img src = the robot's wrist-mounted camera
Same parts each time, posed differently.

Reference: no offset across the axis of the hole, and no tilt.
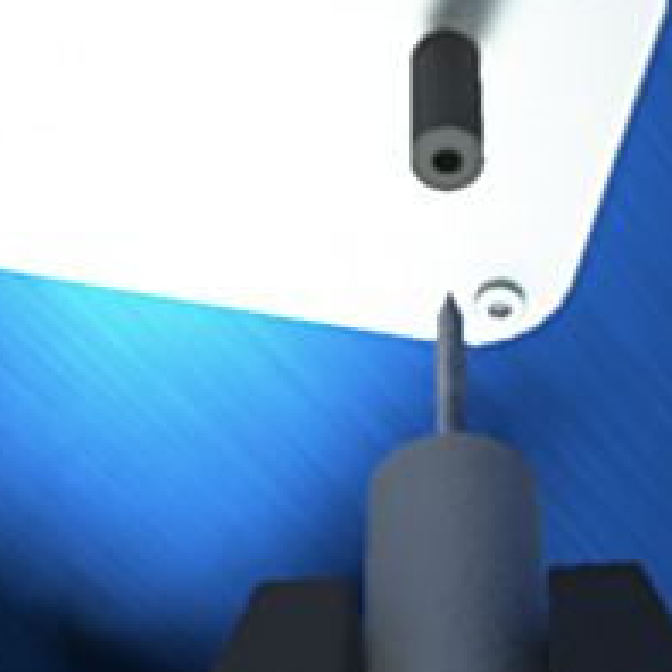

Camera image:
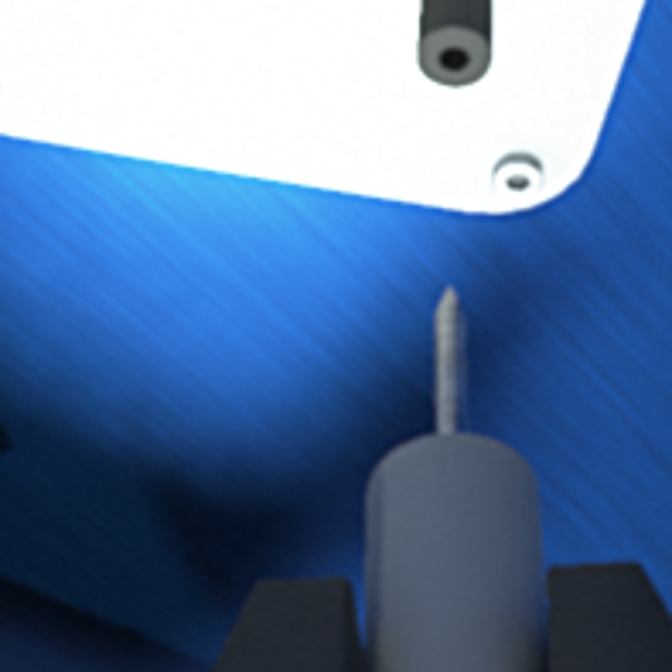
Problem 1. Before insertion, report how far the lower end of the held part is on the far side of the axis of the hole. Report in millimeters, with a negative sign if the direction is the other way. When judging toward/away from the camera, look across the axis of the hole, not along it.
2
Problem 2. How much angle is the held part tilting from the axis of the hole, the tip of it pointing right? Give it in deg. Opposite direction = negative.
-2
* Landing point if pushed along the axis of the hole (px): (457, 82)

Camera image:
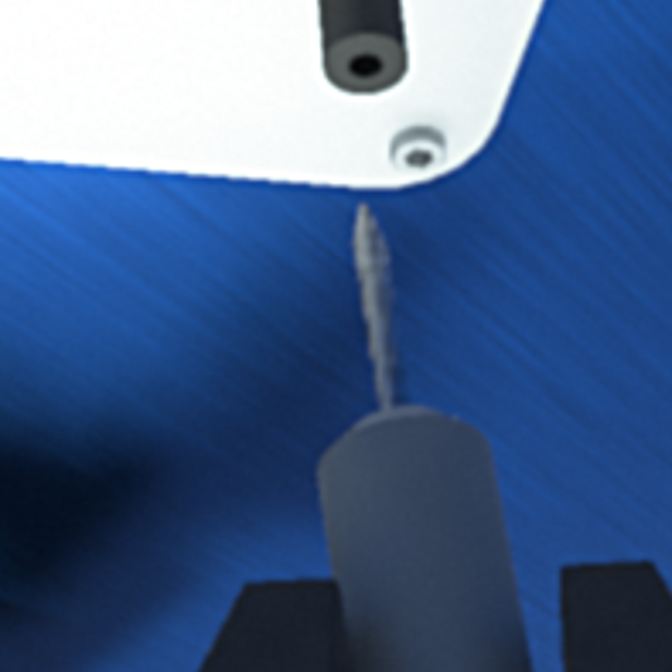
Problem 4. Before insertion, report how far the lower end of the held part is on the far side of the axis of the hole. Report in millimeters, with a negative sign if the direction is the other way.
2
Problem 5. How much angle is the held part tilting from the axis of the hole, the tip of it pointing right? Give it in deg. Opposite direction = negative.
-3
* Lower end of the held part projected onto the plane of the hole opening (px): (353, 92)

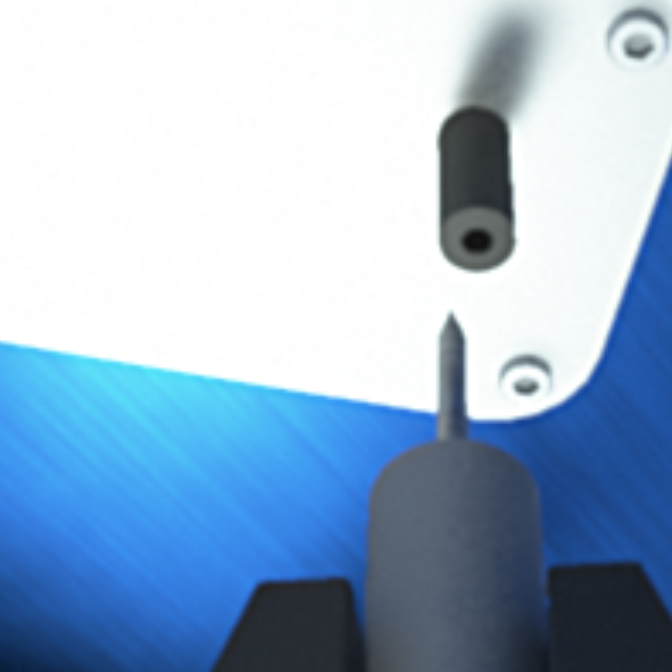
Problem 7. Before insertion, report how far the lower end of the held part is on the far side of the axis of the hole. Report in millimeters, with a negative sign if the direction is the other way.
-1
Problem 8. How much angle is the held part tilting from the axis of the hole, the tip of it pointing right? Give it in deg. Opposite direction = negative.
0
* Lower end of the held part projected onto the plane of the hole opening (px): (449, 227)

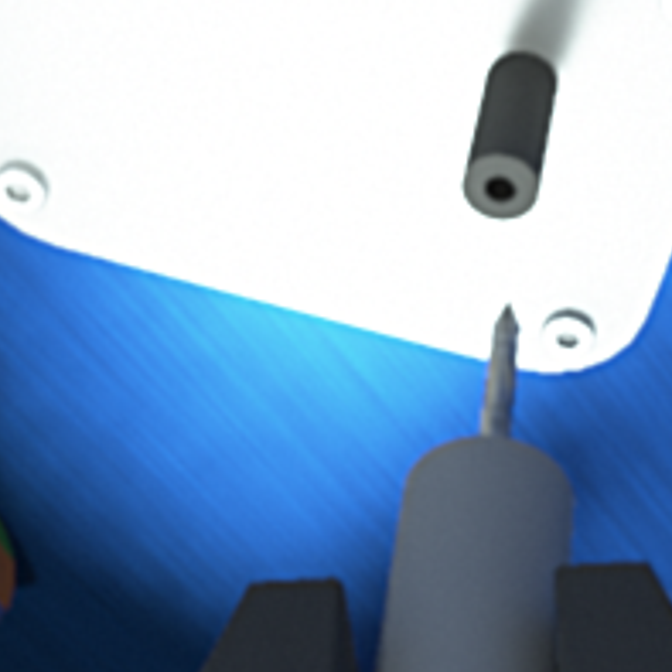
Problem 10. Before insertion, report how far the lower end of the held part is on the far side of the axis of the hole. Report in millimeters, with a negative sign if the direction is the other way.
1
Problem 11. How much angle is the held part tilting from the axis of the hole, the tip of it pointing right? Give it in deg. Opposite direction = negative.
-3
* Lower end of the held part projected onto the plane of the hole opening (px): (525, 212)

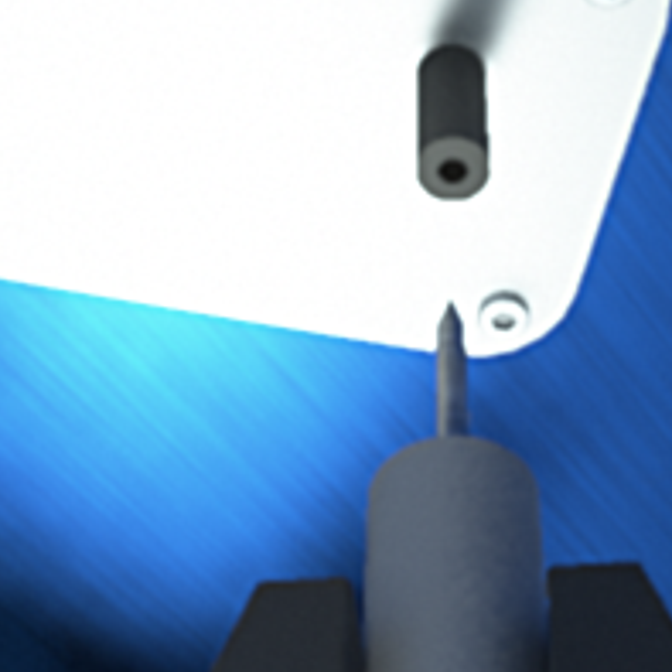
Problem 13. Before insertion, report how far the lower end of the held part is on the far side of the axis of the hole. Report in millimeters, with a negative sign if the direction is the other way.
-1
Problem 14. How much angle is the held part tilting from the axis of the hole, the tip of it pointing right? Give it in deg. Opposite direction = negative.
0
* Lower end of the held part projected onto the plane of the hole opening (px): (447, 159)

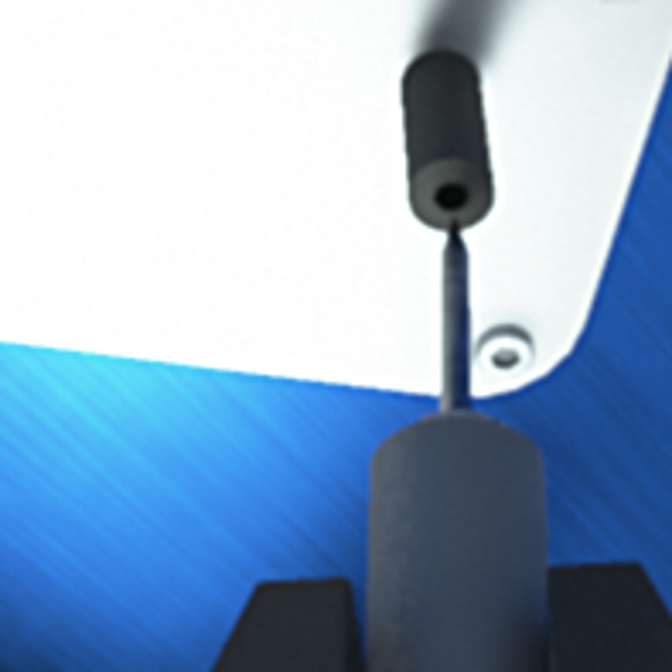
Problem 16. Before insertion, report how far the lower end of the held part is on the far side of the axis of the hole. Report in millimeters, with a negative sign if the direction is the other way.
2
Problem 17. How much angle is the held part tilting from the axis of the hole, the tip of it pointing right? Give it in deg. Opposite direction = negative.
4
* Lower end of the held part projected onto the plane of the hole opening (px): (454, 218)

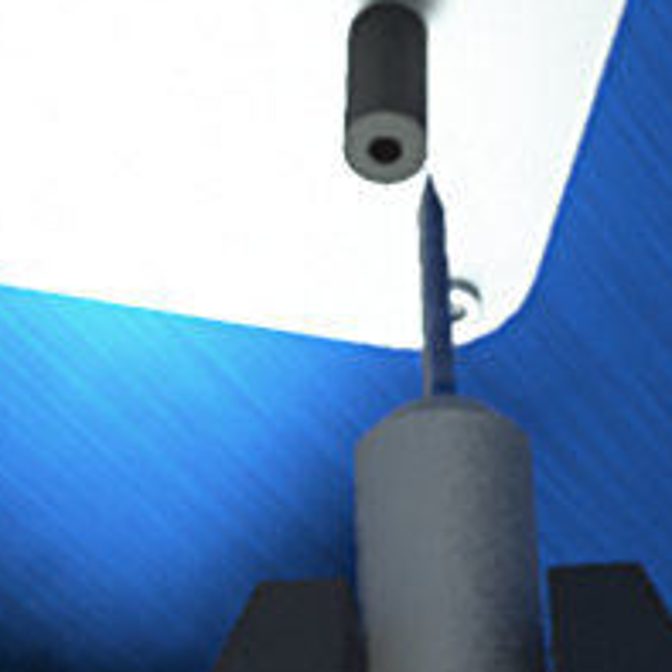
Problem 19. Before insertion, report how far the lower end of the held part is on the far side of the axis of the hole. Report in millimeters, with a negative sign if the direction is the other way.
-1
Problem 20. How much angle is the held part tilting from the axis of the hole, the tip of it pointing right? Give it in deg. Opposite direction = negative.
-2
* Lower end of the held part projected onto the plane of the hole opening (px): (428, 135)
